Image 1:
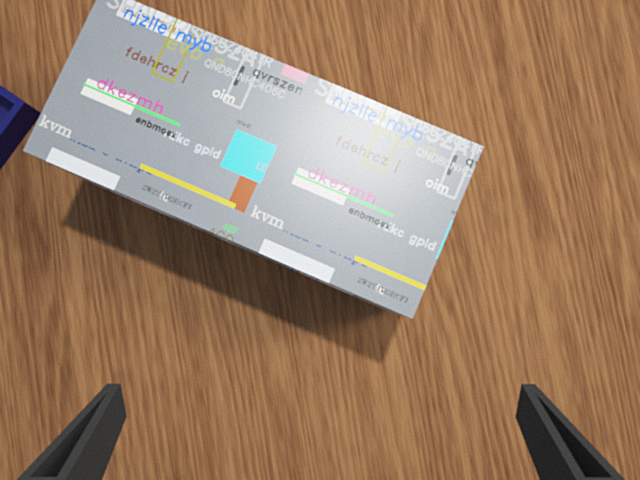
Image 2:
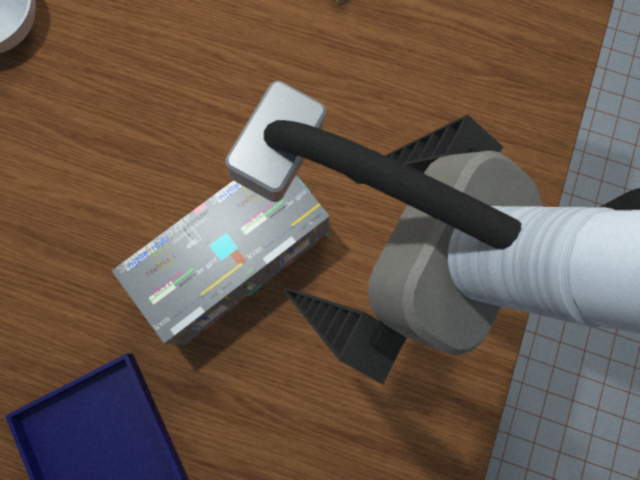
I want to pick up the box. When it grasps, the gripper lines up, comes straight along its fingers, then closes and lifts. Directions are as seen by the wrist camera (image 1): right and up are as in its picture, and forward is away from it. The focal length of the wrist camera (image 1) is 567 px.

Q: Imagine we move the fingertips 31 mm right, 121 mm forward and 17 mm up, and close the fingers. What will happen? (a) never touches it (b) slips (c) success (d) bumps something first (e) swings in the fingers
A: b
